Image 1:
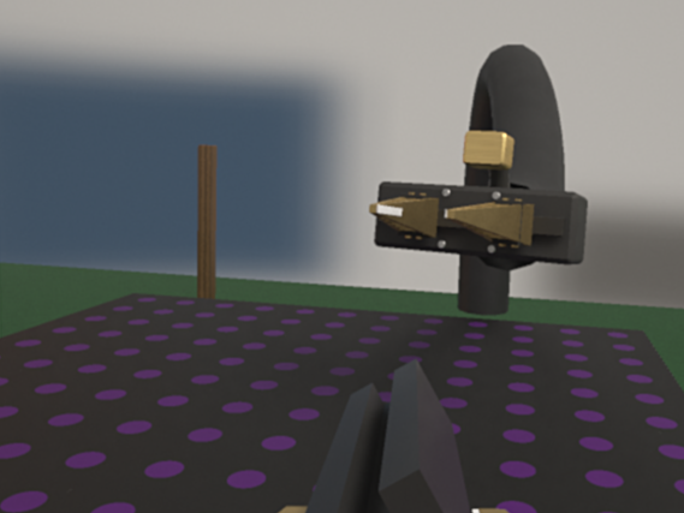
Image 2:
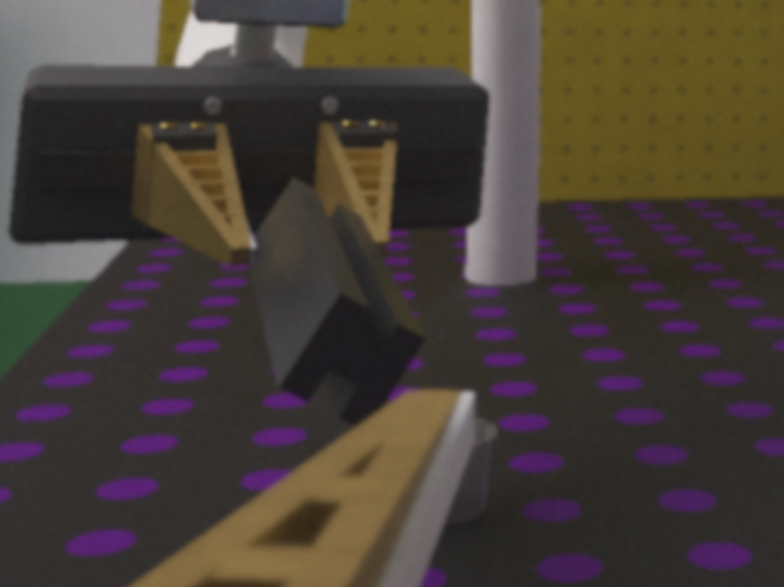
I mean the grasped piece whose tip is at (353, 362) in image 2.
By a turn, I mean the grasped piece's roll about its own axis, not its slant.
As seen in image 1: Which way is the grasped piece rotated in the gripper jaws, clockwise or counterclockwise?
Counterclockwise
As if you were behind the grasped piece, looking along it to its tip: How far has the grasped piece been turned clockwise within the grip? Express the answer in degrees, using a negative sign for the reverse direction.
-30
